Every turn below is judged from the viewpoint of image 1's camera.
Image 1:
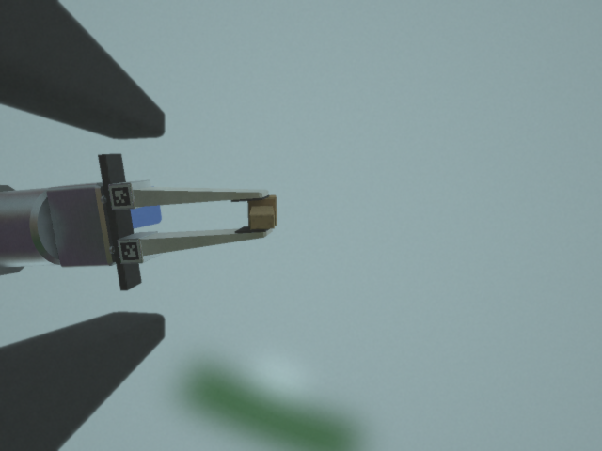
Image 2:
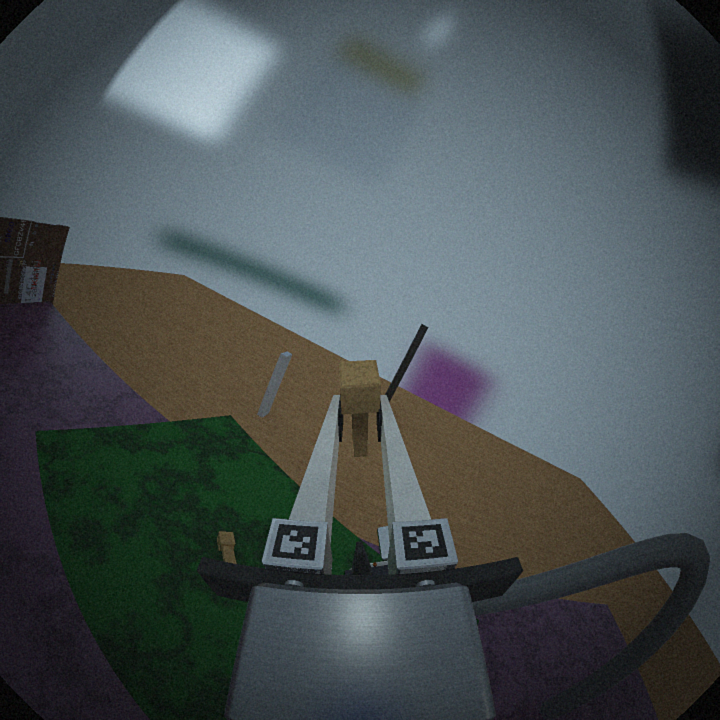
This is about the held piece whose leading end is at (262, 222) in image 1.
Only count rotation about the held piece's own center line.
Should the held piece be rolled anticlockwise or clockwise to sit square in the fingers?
anticlockwise
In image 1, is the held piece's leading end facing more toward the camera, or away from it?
toward
